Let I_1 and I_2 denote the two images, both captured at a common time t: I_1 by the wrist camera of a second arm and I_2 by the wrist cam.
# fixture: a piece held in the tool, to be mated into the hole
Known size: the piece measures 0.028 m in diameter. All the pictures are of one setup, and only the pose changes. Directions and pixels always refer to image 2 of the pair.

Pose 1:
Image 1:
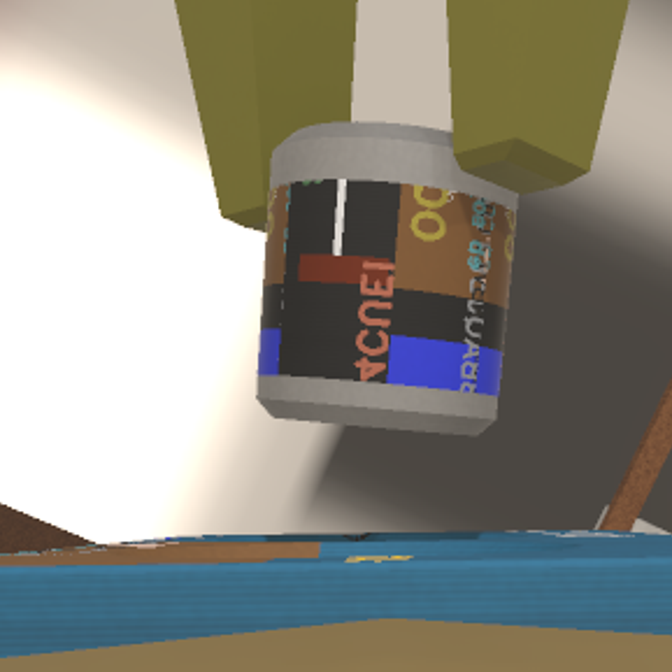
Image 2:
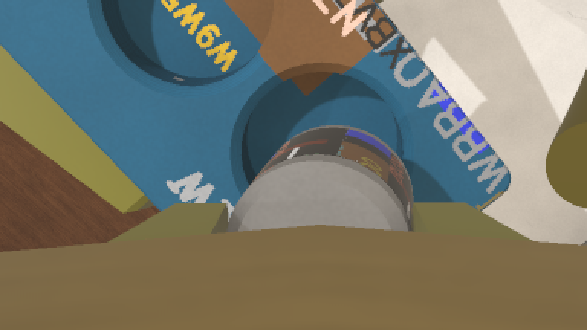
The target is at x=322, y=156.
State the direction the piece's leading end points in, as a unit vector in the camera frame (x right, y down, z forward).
[0.13, -0.34, 0.93]

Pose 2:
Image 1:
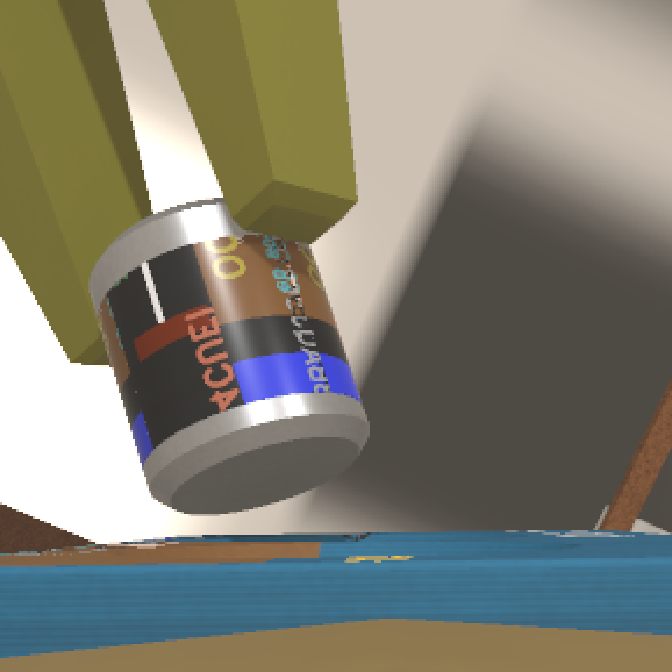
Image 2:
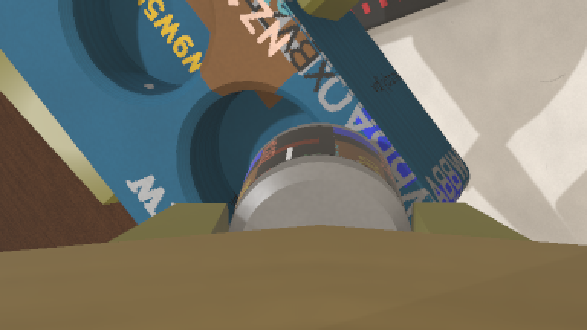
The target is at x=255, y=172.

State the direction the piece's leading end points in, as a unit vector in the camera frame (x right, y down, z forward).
[0.00, -0.36, 0.93]

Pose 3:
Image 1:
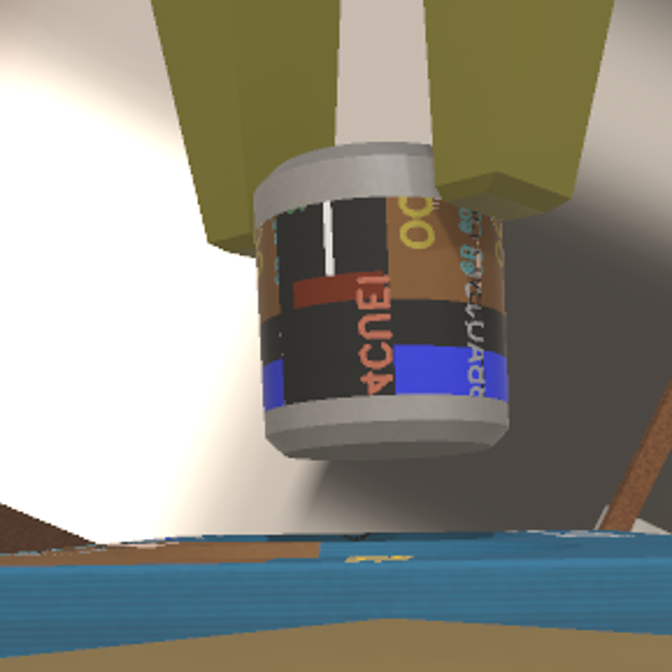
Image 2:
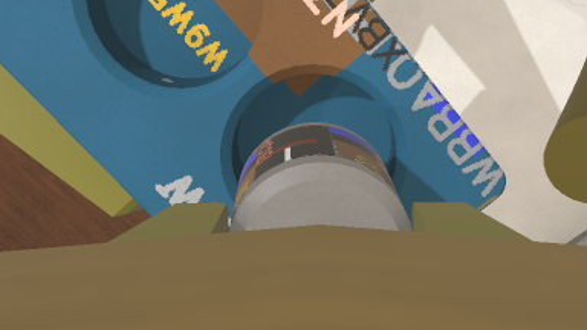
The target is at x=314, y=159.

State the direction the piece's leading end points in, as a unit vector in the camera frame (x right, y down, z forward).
[-0.04, -0.36, 0.93]

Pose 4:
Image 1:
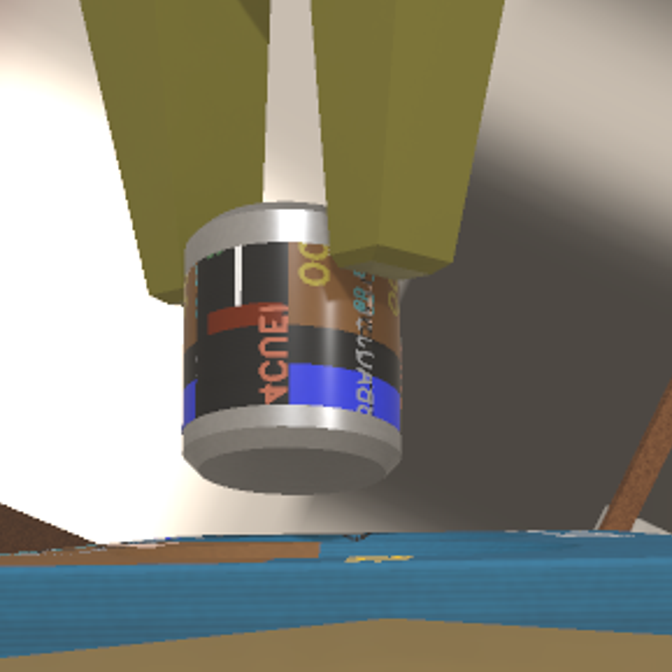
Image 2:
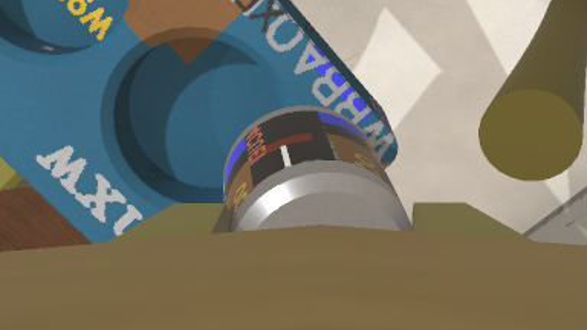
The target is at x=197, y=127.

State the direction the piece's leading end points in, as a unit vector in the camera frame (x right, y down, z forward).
[-0.14, -0.50, 0.85]

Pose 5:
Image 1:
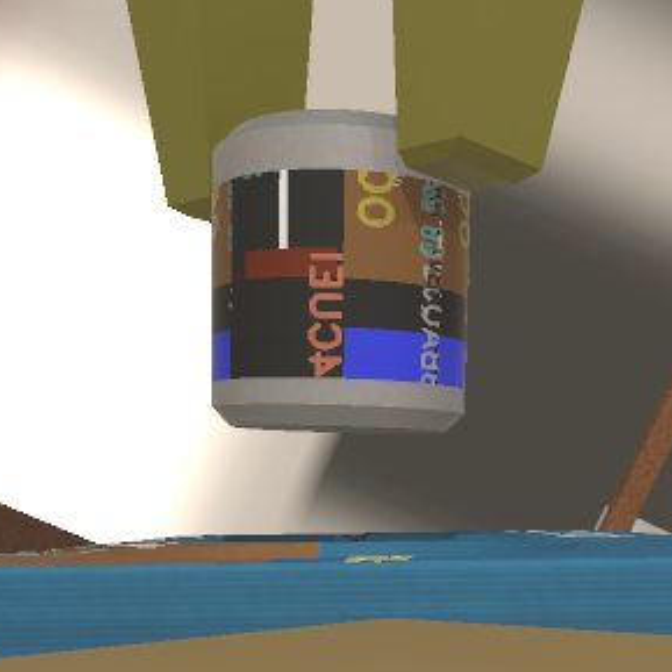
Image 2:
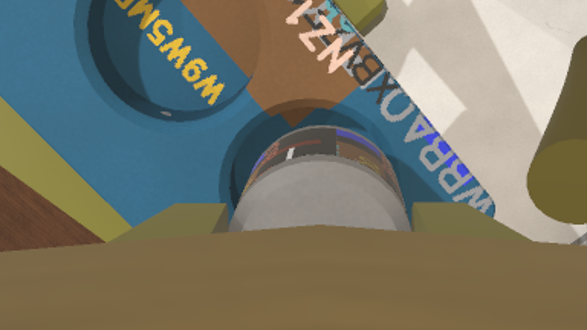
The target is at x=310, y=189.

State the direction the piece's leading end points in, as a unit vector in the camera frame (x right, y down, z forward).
[0.03, -0.34, 0.94]
